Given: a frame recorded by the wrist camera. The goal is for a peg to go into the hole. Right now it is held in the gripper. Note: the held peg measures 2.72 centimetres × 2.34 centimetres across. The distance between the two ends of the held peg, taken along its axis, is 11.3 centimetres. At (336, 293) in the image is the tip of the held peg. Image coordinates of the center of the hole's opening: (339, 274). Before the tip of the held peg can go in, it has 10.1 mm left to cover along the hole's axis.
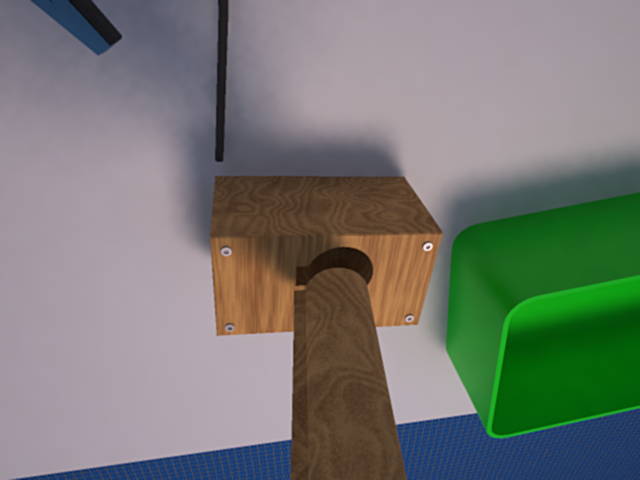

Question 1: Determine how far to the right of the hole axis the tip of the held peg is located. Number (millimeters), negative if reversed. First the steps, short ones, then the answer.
Tip at (336, 293), hole at (339, 274)
Gap along the axis ≈ 10.1 mm
Pushed straight in, it lands at (331, 276)
Its miss has a component of 8.0 px to the left
Scale that way ≈ 2.57 px/mm
Offset = 8.0 / 2.57 = 3.1 mm
=> -3.1
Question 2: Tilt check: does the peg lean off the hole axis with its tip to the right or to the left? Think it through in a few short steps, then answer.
Tip at (336, 293)
50 mm back along its center line: (349, 408)
If it were straight, that would be at (369, 410)
The difference has a component of 18.6 px to the left
At about 3.6 px/mm, that's 18.6 / 3.6 = 5.2 mm
Its back end leans asin(5.2 / 50) = 6° that way, so its tip points to the right
=> right
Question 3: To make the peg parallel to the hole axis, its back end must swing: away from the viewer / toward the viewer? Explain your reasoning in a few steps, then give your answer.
If it were straight, the peg would be seen about 42° from end-on
It's seen about 39° from end-on
Its back end leans 42 - 39 = 3° toward the viewer, so its tip points away from the viewer
=> away
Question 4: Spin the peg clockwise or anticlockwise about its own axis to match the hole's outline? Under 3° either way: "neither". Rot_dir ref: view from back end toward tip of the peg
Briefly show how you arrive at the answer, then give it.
Across its tip, its midline runs from (300, 296) to (373, 290)
Matched to the hole, that would run from (300, 292) to (372, 294)
So it's rolled about 9° anticlockwise
=> clockwise
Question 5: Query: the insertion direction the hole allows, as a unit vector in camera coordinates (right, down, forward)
[-0.15, -0.56, 0.82]
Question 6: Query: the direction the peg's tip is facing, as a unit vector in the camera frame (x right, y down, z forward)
[-0.04, -0.53, 0.85]
